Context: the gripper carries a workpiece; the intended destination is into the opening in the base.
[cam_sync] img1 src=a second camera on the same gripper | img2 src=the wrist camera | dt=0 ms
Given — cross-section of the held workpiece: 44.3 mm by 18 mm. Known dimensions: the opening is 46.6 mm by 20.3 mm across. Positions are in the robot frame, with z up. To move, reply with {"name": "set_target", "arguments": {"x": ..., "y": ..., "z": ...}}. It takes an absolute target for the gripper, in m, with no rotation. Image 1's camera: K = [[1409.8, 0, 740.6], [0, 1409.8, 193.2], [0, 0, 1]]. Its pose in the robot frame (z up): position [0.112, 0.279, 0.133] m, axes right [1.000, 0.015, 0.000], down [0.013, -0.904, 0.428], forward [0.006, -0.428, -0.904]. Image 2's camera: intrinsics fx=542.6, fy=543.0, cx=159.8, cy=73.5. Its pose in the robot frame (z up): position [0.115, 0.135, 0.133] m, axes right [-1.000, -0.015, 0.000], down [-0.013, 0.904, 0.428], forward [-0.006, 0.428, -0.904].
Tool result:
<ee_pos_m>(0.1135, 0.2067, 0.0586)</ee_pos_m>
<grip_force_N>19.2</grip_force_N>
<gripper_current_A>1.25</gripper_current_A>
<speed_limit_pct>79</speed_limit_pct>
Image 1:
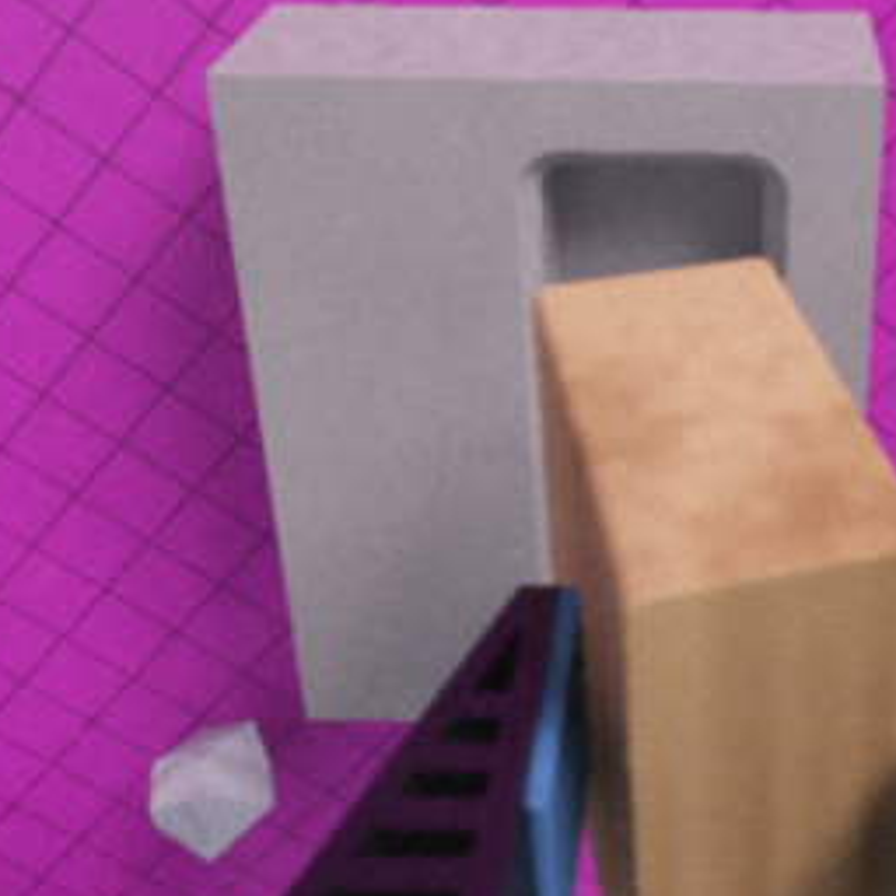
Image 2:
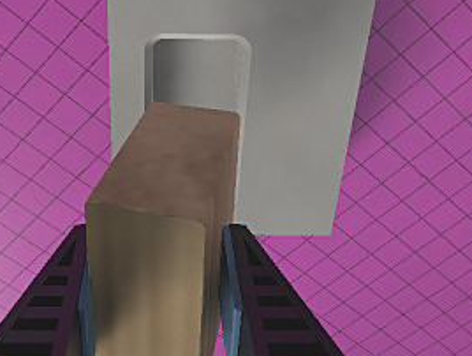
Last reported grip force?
19.2 N

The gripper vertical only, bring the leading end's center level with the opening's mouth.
{"name": "set_target", "arguments": {"x": 0.1135, "y": 0.2067, "z": 0.0367}}
